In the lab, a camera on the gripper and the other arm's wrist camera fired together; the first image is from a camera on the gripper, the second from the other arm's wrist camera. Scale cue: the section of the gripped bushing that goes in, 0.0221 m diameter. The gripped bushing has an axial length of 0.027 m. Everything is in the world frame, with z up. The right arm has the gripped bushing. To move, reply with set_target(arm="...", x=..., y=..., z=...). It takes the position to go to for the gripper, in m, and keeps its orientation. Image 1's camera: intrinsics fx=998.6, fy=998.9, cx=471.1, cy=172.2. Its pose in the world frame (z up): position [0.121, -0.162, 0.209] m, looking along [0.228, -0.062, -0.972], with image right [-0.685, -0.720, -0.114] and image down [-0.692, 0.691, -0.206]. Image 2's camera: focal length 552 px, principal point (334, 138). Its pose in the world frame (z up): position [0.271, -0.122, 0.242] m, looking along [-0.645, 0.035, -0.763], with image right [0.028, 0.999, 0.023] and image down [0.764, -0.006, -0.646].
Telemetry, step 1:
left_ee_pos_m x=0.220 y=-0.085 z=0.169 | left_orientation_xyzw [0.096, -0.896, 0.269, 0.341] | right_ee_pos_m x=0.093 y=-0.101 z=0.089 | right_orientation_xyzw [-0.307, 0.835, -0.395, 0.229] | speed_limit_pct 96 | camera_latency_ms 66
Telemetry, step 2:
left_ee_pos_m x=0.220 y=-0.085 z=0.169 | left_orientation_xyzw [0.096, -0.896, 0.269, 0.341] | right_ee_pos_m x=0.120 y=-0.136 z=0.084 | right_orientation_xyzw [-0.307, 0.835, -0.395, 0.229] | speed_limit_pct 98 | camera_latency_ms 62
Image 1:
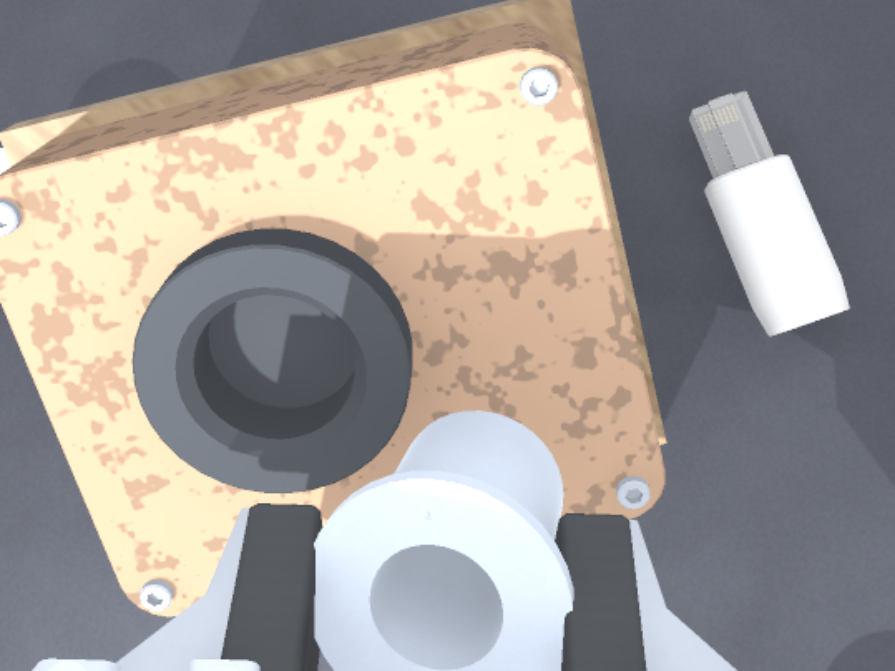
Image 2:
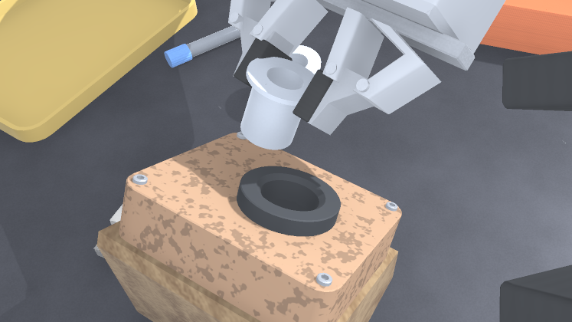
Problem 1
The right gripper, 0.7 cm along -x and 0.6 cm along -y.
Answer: set_target(arm="right", x=0.113, y=-0.142, z=0.084)
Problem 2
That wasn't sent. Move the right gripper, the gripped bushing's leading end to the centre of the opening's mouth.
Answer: set_target(arm="right", x=0.151, y=-0.125, z=0.086)
